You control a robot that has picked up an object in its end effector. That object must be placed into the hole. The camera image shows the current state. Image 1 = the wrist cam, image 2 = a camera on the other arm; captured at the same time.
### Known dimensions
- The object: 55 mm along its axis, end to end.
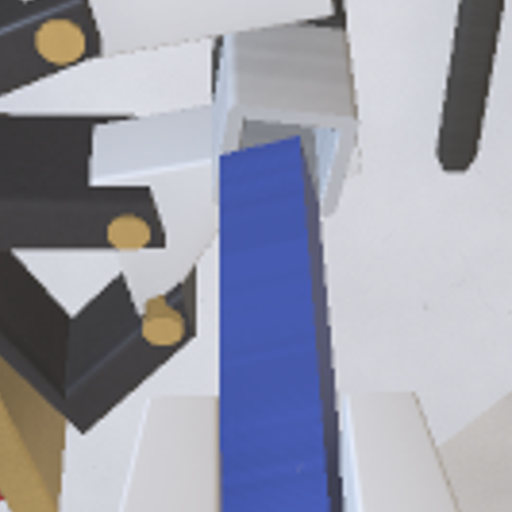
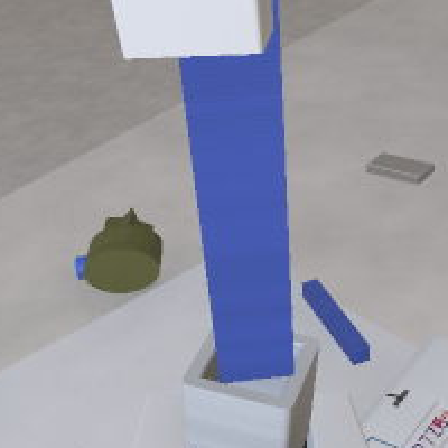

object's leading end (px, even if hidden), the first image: (269, 176)
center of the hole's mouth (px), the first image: (284, 162)
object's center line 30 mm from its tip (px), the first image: (280, 404)
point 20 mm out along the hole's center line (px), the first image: (293, 320)
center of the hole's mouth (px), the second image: (252, 360)
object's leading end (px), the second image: (253, 358)
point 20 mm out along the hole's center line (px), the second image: (260, 190)
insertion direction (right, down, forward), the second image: [0.00, 0.73, 0.69]
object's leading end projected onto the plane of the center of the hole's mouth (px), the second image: (253, 369)
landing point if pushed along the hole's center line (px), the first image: (268, 165)
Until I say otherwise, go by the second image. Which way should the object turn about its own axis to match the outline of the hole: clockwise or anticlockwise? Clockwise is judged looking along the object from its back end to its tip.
clockwise
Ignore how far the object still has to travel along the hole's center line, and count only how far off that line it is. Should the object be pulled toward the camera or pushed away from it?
pushed
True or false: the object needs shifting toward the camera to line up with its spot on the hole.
False
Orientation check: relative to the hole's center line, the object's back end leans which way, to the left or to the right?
left
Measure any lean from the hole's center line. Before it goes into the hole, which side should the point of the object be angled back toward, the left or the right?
It should be angled back toward the left.
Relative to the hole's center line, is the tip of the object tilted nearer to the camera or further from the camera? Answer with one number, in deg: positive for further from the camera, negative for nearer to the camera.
-0.4
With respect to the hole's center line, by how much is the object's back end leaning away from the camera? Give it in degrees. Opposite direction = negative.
0.4
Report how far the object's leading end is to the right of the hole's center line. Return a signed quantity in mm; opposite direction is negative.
0
